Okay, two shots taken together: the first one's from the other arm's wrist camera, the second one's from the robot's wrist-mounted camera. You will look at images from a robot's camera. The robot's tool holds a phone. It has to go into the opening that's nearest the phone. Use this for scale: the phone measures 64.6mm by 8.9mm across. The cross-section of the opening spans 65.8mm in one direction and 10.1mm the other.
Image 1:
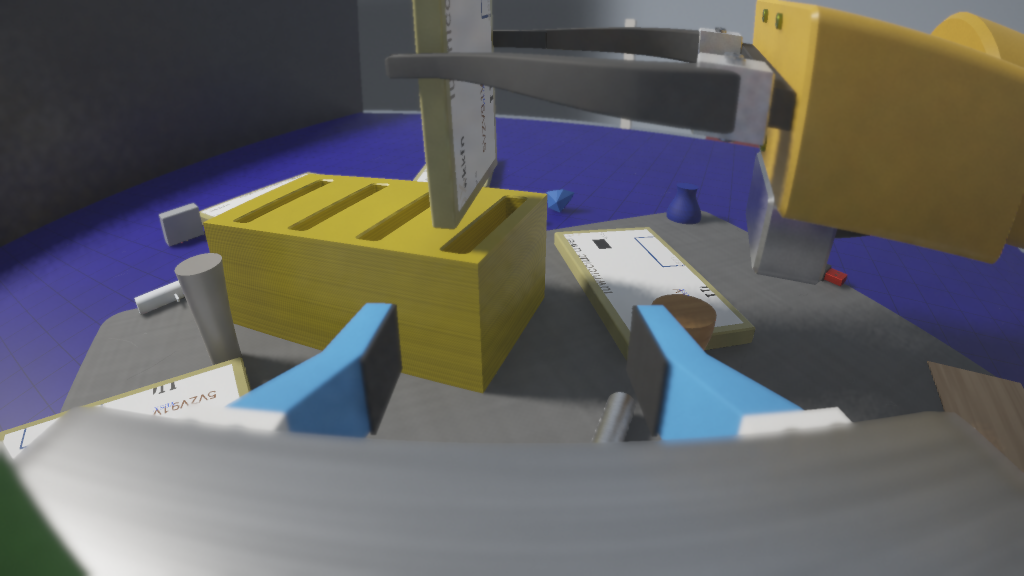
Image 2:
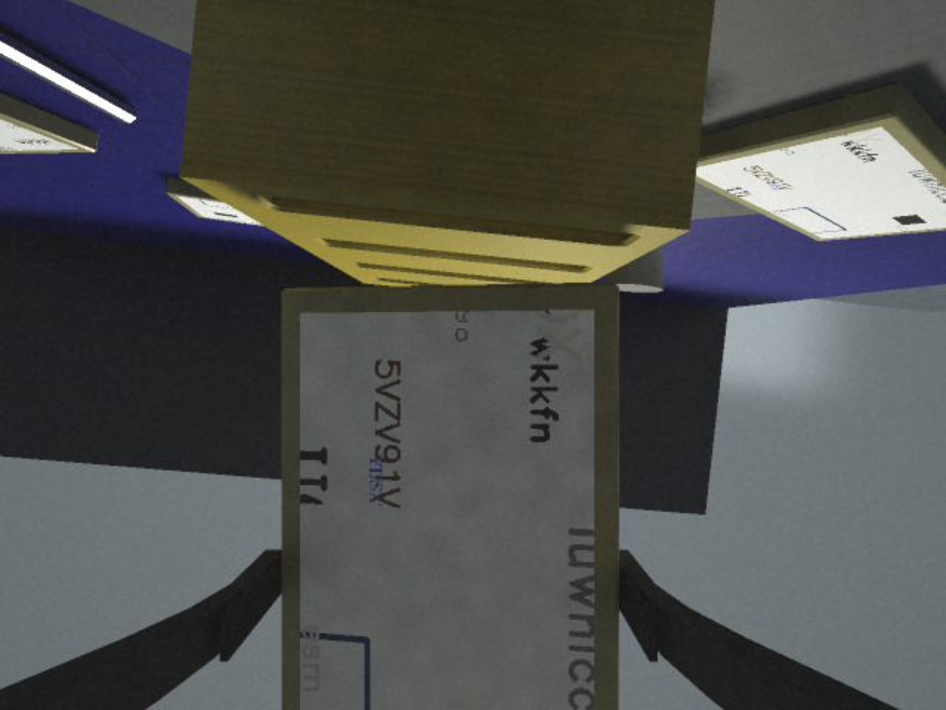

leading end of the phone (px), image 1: [469, 192]
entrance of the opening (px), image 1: [489, 220]
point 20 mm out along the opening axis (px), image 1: [488, 171]
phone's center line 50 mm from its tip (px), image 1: [461, 67]
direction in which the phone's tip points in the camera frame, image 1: [0.02, 0.83, 0.55]
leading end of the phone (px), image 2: [445, 287]
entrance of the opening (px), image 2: [447, 222]
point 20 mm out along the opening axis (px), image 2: [435, 333]
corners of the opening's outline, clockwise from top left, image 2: [252, 195], [639, 235], [622, 246], [274, 210]
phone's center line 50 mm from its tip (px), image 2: [445, 545]
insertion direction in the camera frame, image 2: [0.10, -0.99, -0.01]
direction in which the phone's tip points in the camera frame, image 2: [0.00, -1.00, 0.00]
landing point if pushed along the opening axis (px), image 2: [451, 232]
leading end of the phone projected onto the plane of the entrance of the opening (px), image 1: [469, 218]

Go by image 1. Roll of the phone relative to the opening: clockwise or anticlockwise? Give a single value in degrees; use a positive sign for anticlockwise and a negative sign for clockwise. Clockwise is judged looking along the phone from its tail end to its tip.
9

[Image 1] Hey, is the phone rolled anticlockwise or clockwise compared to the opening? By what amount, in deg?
anticlockwise, 9°

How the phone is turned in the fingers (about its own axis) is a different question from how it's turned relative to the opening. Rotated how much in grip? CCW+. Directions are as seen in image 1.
+9°

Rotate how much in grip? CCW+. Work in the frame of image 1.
-9°

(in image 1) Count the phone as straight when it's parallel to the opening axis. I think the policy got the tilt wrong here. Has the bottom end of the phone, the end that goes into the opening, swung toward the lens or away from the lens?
away

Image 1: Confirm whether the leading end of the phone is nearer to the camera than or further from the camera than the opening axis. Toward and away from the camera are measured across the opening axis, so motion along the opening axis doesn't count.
further

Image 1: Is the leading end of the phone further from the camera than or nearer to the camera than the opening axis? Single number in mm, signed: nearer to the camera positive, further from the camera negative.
-2.9

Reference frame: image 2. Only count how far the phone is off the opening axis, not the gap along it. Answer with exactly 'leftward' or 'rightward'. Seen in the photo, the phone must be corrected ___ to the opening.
leftward

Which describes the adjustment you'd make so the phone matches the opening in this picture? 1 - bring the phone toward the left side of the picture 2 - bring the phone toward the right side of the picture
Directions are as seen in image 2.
1

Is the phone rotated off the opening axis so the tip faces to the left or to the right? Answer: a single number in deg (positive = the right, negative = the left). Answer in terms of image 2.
-6

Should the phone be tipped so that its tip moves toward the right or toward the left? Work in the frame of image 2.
Its tip should move toward the right.
